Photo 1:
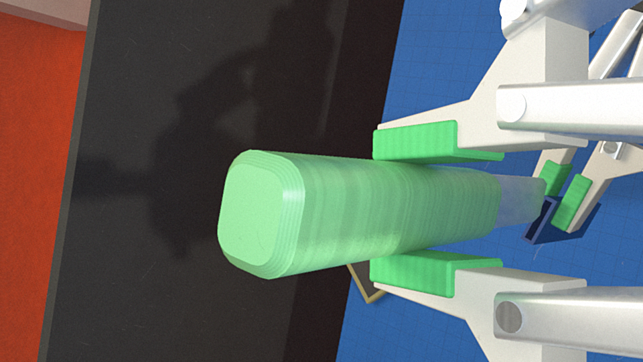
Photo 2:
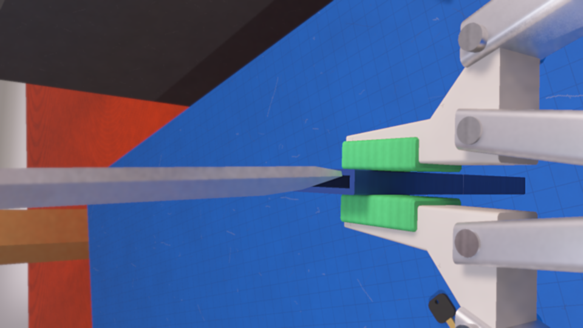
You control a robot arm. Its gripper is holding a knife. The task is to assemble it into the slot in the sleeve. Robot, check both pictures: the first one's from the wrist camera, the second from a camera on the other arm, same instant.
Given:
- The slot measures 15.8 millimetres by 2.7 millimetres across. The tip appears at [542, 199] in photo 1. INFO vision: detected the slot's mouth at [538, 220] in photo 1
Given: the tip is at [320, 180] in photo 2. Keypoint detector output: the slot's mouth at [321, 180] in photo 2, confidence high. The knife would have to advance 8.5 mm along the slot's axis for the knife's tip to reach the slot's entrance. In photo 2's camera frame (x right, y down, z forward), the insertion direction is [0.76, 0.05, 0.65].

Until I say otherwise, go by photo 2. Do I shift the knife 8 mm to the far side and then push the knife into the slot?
Not yet. Tilt the knife's rear end 2° toward the top of the picture, pivoting on its tip. Roll it 15° clockwise, as seen from its rear end. Then make that move, and push it straight in.

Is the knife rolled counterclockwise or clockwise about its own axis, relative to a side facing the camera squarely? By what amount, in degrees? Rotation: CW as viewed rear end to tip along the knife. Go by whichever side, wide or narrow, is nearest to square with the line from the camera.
Counterclockwise, 12°

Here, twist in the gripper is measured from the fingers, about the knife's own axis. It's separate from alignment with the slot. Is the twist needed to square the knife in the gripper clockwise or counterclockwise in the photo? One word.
counterclockwise

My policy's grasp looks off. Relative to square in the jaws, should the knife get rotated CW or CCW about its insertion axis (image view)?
CCW

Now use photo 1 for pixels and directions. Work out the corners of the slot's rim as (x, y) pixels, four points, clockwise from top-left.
[545, 199], [552, 202], [531, 240], [524, 237]

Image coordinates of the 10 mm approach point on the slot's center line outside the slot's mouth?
[529, 220]

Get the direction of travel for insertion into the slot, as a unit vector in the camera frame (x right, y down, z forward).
[0.62, 0.05, 0.79]

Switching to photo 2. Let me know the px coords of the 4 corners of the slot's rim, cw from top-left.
[297, 174], [350, 175], [349, 188], [296, 186]

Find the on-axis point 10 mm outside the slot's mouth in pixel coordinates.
[285, 180]

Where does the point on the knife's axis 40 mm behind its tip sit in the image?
[105, 187]

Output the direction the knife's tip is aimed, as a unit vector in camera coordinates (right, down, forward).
[0.77, 0.01, 0.64]

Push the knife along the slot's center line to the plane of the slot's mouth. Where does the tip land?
[351, 181]

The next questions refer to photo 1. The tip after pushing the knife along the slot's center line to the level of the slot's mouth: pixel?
[549, 199]
